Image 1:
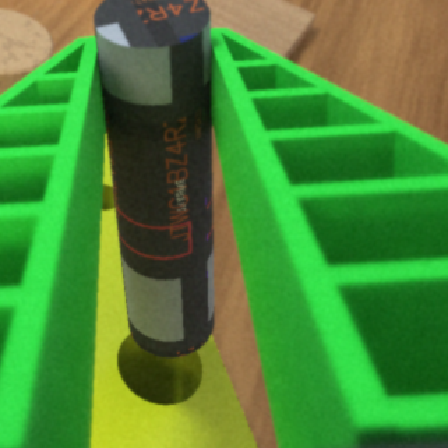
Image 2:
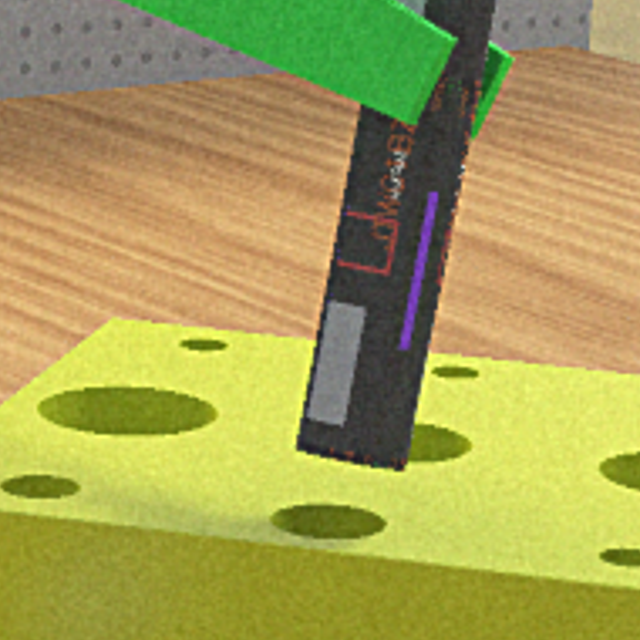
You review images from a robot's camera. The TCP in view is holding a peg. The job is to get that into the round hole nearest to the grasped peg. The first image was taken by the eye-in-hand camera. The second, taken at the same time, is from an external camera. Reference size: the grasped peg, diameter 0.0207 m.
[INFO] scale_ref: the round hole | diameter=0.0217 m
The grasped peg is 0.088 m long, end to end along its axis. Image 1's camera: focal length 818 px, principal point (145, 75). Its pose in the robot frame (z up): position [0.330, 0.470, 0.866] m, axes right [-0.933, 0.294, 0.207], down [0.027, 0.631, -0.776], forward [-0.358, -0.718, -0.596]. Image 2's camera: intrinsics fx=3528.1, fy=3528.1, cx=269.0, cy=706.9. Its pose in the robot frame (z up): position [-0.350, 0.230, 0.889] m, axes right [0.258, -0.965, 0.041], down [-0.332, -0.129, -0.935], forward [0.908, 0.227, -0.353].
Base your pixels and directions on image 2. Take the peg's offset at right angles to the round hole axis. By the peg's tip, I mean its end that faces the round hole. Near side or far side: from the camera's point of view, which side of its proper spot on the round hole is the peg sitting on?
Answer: Near side
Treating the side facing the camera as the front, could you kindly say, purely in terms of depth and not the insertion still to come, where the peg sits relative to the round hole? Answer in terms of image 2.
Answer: In front of it
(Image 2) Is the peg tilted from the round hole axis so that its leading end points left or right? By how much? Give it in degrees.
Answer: 8 degrees left
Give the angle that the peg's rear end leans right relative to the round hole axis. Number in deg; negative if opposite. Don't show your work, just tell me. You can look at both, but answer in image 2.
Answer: 8
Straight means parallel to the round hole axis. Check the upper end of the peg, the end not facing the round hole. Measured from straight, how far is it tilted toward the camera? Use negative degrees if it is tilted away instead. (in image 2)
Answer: -13°
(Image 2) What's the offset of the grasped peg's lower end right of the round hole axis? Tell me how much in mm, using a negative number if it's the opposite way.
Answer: 3.4
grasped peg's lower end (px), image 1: (171, 320)
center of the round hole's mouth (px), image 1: (160, 364)
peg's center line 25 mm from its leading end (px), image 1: (166, 251)
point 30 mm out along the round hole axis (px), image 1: (189, 288)
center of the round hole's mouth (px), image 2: (328, 521)
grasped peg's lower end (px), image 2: (350, 459)
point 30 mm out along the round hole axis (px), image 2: (336, 364)
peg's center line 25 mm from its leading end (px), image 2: (376, 325)
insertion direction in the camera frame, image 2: [-0.04, 0.93, 0.35]
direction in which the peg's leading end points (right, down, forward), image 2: [-0.19, 0.97, 0.13]
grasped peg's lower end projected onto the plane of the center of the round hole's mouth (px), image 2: (346, 525)
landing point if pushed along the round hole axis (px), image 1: (159, 350)
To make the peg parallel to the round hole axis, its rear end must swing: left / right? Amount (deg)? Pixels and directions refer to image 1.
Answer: 15 degrees right
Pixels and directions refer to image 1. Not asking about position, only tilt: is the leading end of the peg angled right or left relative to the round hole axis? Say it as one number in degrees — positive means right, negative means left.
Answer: 15
